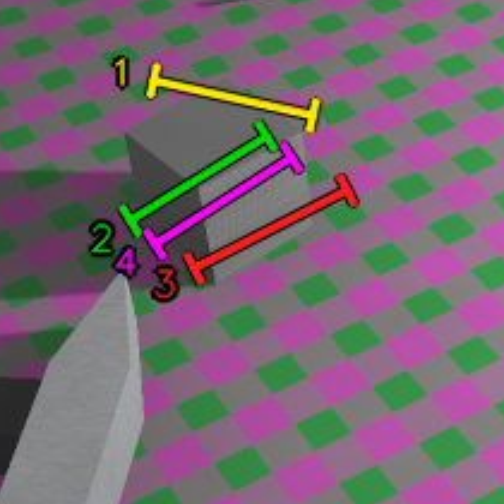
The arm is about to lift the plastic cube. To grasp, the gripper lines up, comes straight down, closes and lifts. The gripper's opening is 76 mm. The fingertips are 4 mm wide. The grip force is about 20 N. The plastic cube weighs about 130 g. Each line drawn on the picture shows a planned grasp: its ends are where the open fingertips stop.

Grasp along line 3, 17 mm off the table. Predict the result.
It slips out as the fingers close.
